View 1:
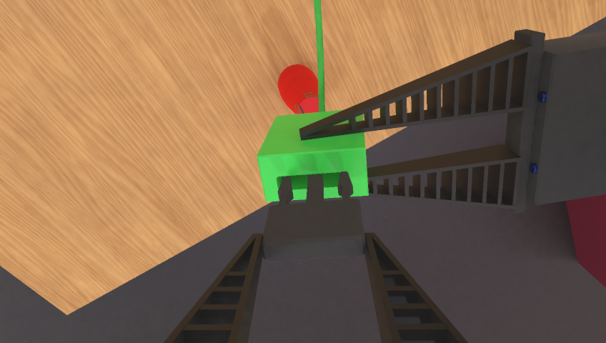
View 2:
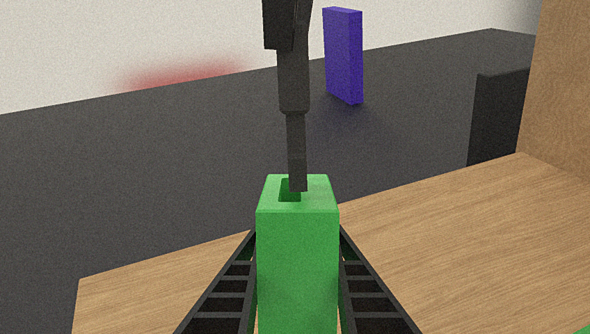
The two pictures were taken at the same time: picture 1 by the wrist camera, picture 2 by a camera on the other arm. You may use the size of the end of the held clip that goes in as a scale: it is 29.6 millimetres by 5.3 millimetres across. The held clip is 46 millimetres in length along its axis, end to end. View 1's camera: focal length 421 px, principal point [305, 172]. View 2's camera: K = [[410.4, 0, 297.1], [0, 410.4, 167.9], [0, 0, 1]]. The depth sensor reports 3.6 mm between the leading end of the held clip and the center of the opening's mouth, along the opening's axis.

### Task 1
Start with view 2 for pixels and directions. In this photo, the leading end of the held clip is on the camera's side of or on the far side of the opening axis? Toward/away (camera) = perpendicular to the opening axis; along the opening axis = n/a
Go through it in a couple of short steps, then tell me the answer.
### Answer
View 2: leading end at [298, 178], opening at [290, 188]
View 1: leading end at [315, 179], opening at [312, 181]
Let g be the gap along the axis, d the offset away from view 2's camera, and s the offset to the right in view 2
s ≈ 2.6 mm
In view 2 it looks 3.0 mm out along the axis: 0.97 g + 0.25 d = 3.0
In view 1 it looks 1.1 mm across the axis (right is positive): -0.96 d - 0.28 s = 1.1
Solving: g = 3.6 mm, d = -1.9 mm
Final answer: Camera's side
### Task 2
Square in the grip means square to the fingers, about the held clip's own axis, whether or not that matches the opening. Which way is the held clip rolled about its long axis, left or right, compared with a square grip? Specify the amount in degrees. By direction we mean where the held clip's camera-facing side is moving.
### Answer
6° right
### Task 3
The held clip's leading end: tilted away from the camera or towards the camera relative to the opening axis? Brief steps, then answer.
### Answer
If it were straight, the held clip would be seen about 77° from end-on
It's seen about 74° from end-on
Its tail end leans 77 - 74 = 3° towards the camera, so its leading end points away from the camera
Final answer: Away
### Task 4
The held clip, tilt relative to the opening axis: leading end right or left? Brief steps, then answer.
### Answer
Leading end at [298, 178]
30 mm back along its center line: [294, 82]
If it were straight, that would be at [298, 82]
The difference has a component of 4.1 px left
At about 3.34 px/mm, that's 4.1 / 3.34 = 1.2 mm
Its tail end leans asin(1.2 / 30) = 2° that way, so its leading end points right
Final answer: Right
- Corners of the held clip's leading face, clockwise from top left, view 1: [283, 176], [347, 171], [348, 182], [285, 187]
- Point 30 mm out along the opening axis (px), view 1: [305, 220]
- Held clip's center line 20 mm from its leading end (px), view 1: [314, 206]
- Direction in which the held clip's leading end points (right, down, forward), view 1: [0.04, -0.48, 0.88]
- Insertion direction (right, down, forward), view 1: [0.10, -0.45, 0.89]
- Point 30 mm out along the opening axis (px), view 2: [290, 94]
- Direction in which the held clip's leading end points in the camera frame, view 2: [0.04, 0.97, 0.25]
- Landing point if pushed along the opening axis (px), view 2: [298, 190]
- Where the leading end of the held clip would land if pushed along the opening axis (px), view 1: [316, 175]
